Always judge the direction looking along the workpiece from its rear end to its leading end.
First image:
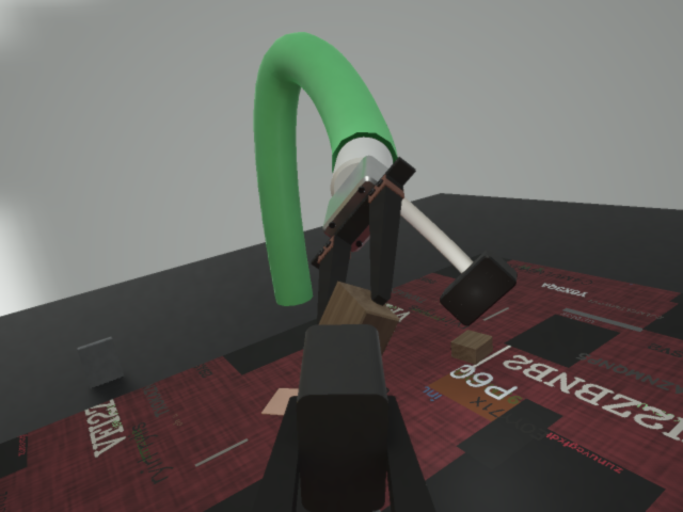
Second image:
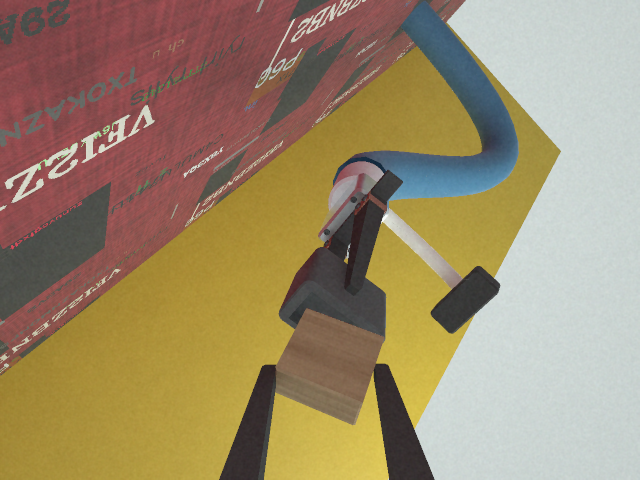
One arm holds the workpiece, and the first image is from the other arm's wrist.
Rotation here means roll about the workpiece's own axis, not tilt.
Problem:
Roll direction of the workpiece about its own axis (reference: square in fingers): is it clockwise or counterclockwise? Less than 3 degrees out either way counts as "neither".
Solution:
Clockwise

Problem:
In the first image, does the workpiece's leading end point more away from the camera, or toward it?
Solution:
Toward

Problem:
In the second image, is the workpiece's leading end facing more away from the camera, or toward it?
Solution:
Away
